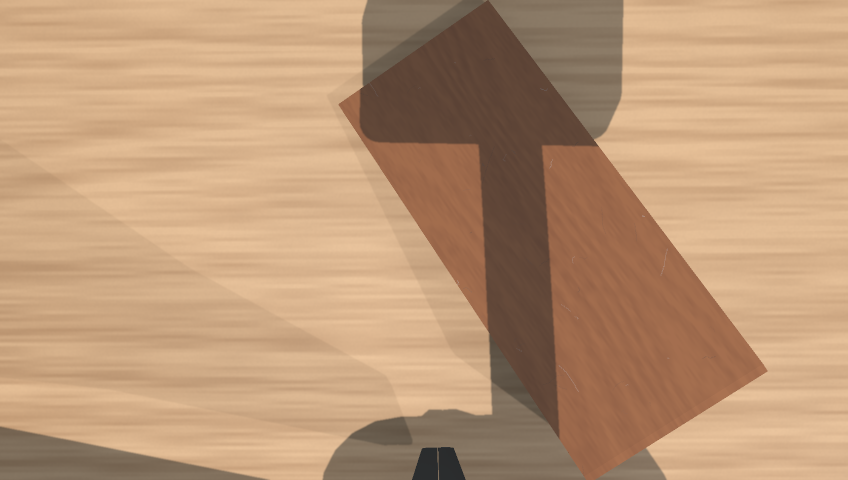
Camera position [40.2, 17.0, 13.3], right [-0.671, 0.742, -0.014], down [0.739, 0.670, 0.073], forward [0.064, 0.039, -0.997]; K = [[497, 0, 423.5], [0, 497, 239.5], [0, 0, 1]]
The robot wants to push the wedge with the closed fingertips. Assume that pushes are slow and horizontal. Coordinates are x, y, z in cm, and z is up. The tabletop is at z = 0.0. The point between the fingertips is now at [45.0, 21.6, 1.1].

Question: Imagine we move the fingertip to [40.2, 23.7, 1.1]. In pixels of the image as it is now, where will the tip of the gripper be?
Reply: [630, 382]

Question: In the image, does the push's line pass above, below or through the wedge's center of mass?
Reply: Below it

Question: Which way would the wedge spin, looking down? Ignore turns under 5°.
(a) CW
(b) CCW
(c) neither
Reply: b

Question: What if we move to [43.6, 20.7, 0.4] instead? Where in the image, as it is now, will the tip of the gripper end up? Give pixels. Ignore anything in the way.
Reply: [447, 389]

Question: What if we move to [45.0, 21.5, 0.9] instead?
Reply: [433, 457]
